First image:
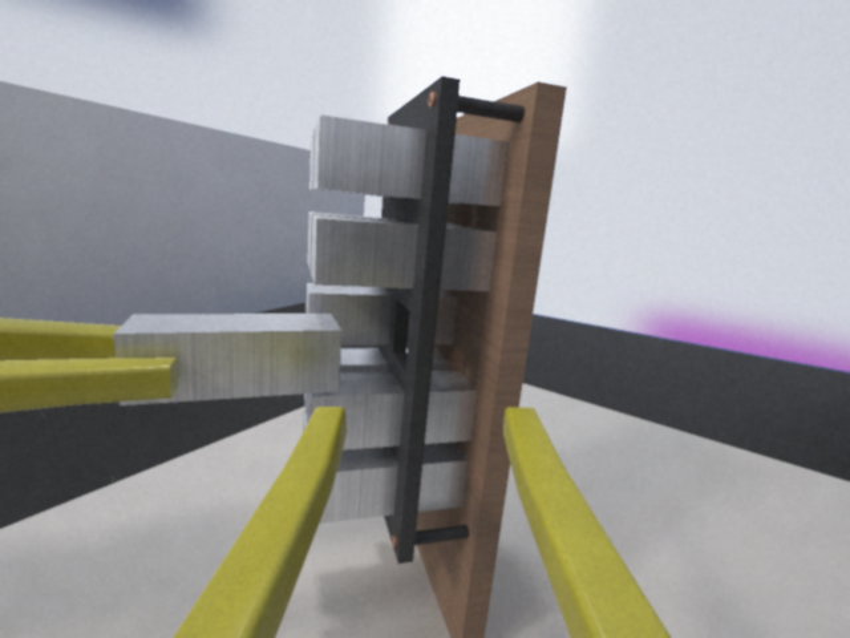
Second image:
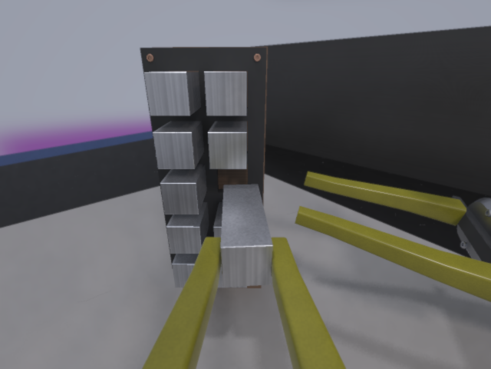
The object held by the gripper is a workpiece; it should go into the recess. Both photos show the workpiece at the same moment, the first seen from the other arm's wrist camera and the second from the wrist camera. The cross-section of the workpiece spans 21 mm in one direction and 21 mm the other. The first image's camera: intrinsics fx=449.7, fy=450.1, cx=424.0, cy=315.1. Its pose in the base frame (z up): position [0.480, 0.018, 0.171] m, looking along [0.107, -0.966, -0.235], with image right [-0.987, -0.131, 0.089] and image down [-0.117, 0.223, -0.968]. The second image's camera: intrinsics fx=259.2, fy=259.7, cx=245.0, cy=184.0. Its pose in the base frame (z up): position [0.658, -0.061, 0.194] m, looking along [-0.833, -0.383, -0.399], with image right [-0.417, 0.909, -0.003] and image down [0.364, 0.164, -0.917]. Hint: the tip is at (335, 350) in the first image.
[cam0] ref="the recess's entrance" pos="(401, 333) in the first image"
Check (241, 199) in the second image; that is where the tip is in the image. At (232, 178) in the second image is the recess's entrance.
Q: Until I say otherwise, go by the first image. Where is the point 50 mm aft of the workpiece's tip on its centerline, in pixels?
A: (170, 356)

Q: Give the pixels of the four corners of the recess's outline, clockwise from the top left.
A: (396, 298), (411, 312), (405, 372), (392, 352)

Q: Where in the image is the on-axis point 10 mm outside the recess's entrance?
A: (374, 333)

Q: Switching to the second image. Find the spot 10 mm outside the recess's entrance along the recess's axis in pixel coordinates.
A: (231, 184)

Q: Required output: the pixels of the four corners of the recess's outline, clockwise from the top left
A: (216, 164), (247, 164), (247, 192), (217, 192)

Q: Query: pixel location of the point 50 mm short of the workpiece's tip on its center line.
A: (245, 249)

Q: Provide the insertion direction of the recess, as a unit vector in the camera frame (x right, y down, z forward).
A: [0.01, -0.40, 0.92]

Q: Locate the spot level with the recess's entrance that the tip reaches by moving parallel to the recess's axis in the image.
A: (241, 184)

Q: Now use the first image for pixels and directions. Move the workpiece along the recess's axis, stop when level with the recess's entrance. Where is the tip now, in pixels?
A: (404, 350)

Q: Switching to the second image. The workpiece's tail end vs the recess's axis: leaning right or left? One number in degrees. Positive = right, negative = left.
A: 3.7

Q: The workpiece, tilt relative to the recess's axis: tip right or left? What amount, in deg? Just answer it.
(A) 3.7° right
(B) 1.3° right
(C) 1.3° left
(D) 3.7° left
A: D

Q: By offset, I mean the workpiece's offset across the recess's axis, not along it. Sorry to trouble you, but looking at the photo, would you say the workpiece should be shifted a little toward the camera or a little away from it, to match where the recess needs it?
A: toward

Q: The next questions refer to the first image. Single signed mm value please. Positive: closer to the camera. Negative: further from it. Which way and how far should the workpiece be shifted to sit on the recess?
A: -5.2

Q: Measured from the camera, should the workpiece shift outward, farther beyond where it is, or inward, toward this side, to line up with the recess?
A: Outward
